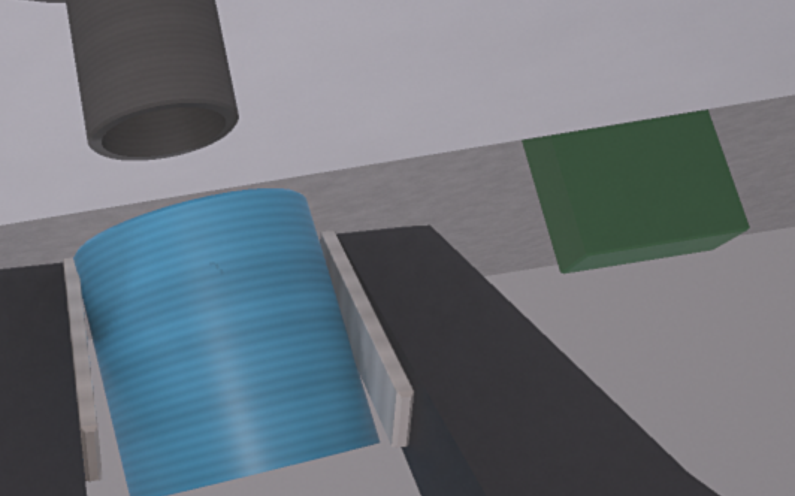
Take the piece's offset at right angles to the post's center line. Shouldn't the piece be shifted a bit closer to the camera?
No
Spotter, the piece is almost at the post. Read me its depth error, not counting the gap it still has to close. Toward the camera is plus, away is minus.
+6.1 mm
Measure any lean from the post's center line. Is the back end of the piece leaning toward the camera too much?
No
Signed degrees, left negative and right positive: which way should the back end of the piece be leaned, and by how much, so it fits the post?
-5°
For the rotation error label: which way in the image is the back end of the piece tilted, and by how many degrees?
Right, 5°
